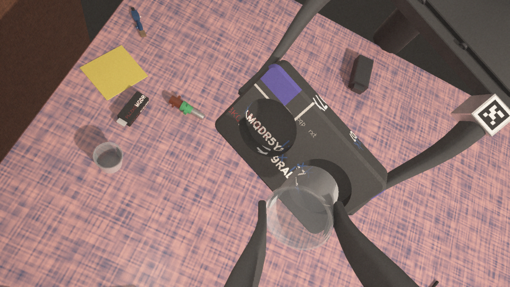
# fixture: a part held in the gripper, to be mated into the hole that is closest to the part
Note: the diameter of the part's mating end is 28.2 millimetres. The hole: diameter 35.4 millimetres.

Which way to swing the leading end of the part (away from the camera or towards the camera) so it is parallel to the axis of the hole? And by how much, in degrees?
Away, 1°
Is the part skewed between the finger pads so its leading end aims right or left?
Right
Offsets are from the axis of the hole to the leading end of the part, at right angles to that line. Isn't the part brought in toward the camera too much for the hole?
Yes
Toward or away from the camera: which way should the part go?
Away from the camera
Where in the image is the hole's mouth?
(320, 187)
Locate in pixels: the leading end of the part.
(312, 189)
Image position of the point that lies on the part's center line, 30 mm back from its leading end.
(297, 218)
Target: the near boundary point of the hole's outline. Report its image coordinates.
(332, 162)
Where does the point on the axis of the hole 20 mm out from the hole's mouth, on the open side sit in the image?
(312, 203)
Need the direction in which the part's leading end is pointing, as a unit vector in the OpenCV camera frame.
[0.37, -0.34, 0.87]
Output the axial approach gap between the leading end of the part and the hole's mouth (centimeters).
1.44 cm
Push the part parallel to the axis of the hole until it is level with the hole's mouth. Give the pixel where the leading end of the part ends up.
(317, 178)
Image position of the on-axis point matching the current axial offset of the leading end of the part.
(314, 198)
